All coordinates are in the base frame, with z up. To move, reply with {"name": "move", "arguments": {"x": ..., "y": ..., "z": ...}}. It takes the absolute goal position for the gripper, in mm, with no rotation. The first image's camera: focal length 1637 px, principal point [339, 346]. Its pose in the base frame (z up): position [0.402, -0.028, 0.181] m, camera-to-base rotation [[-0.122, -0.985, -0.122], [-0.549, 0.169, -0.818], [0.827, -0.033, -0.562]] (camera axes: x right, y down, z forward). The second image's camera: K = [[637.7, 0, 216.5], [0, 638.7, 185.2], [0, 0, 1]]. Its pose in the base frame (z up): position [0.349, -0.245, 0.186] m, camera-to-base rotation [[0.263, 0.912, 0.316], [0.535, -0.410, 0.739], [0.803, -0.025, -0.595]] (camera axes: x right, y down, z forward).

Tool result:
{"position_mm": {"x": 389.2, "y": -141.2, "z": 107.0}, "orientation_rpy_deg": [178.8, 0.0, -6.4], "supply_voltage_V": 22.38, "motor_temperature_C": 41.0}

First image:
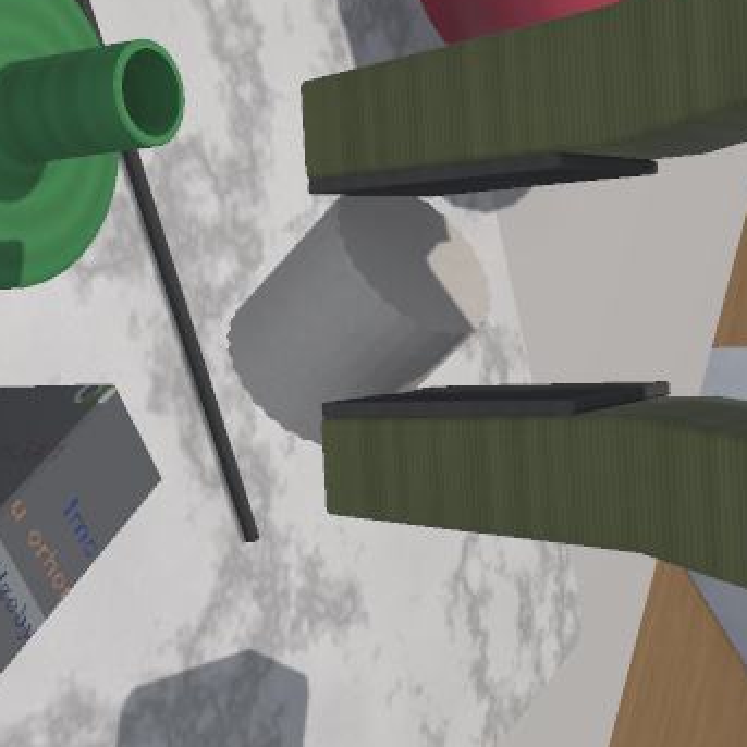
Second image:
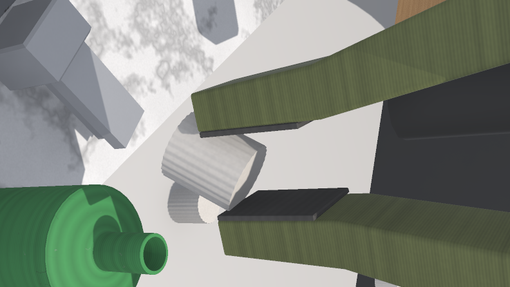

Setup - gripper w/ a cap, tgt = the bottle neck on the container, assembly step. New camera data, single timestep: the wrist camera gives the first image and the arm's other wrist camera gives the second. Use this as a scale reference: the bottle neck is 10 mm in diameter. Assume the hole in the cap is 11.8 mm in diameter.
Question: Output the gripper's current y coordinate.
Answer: -141.2
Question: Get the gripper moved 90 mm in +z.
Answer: {"name": "move", "arguments": {"x": 389.2, "y": -141.2, "z": 197.0}}
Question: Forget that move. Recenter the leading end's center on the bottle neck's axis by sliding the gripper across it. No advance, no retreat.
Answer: {"name": "move", "arguments": {"x": 415.3, "y": -144.3, "z": 107.0}}
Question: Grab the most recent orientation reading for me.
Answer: [178.8, 0.0, -6.4]
